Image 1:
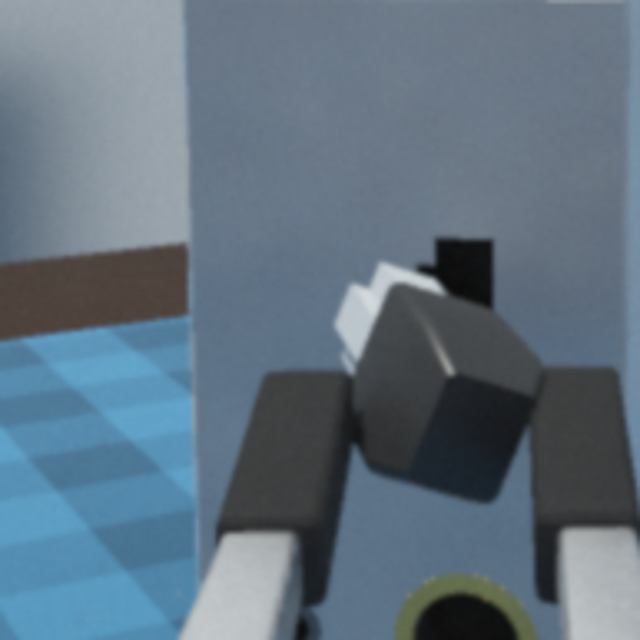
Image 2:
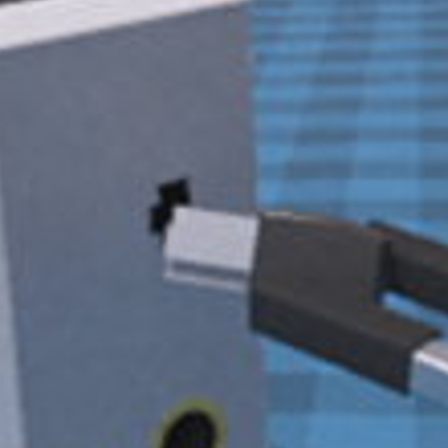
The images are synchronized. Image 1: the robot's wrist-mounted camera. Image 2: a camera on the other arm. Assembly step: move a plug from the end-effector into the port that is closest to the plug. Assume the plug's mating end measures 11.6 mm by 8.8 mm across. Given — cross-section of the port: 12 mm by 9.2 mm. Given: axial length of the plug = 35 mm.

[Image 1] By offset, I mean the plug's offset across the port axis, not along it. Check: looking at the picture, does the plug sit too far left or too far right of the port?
Too far left
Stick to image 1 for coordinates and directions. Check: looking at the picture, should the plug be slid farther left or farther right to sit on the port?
Farther right
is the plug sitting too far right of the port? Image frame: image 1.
no
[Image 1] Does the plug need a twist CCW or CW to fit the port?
It needs a 23° twist CCW.
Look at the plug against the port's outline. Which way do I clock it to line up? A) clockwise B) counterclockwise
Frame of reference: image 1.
B
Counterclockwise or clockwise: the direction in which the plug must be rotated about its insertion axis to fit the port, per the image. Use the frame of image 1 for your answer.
counterclockwise
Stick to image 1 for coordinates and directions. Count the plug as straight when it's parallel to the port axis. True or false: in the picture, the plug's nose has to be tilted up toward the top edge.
False
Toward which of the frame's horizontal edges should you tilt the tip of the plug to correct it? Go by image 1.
Toward the bottom edge
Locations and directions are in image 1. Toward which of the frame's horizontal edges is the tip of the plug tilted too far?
Toward the top edge
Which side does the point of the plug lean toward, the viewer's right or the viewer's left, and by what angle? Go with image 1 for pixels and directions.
The viewer's left, 30°
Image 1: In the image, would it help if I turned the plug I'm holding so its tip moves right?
Yes
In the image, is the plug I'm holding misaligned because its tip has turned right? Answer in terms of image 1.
No
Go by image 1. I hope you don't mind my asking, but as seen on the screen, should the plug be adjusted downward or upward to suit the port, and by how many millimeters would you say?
Upward, 2 mm
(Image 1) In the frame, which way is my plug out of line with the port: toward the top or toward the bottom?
bottom
